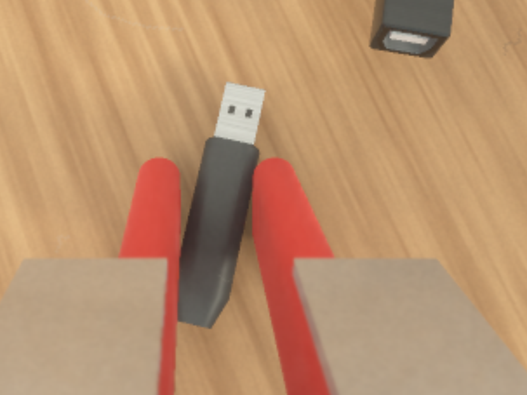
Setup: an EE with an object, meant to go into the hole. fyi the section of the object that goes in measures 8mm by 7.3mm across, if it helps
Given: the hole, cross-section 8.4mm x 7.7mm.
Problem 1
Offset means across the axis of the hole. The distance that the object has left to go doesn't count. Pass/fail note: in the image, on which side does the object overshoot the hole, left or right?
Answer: Left
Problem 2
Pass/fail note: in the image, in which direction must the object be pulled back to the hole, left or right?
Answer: Right
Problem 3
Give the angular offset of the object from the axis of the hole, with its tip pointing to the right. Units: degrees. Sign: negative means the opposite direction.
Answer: +2
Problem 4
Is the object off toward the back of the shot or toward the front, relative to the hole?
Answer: Toward the back
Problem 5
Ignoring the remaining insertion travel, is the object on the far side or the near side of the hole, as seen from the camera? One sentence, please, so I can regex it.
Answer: It is on the far side.
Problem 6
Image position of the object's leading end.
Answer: [245, 90]
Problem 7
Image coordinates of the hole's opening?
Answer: [408, 43]
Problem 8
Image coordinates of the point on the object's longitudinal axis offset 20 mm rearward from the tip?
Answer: [224, 183]
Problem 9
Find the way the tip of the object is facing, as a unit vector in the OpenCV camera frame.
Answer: [0.22, -0.94, 0.26]
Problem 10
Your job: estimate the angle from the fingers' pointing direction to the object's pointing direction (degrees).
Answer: 62
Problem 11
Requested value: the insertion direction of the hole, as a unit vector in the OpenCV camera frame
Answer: [0.19, -0.94, 0.27]
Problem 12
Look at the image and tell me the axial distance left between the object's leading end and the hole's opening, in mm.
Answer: 6.6
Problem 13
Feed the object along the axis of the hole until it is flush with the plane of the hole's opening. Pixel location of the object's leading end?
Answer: [250, 61]
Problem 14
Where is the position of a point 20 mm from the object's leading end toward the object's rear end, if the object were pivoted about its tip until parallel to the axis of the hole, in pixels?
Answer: [228, 184]
